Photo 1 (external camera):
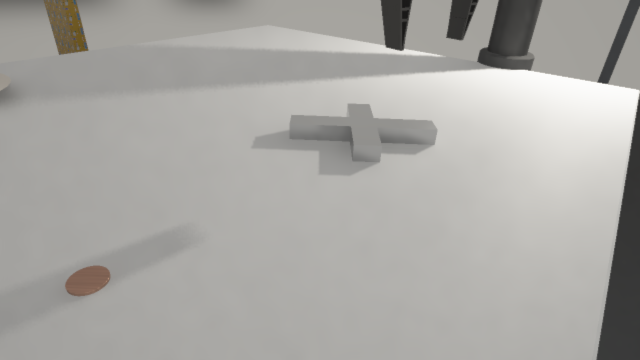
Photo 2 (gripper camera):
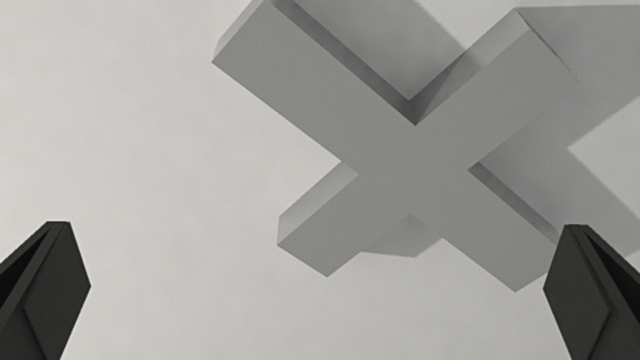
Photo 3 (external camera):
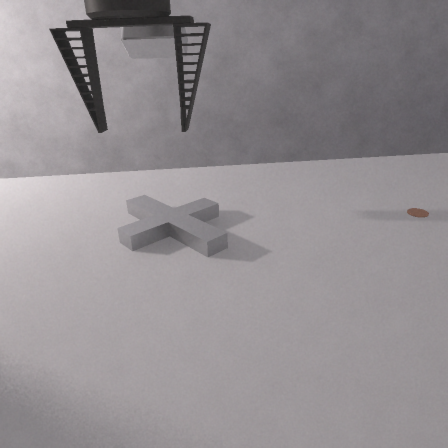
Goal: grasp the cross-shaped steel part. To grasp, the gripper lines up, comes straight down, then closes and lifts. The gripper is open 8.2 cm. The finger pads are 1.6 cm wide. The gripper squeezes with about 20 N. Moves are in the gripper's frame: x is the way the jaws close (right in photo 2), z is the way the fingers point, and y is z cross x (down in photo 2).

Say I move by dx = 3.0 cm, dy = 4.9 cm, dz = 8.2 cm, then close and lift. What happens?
It's held firmly, and lifts cleanly.

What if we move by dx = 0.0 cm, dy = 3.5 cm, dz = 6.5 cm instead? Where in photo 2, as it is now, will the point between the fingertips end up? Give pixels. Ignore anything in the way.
[317, 189]

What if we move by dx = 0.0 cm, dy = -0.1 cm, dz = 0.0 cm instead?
[317, 251]

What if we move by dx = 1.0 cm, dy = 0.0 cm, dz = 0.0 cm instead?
[375, 256]

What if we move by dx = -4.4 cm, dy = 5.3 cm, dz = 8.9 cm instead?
[192, 187]
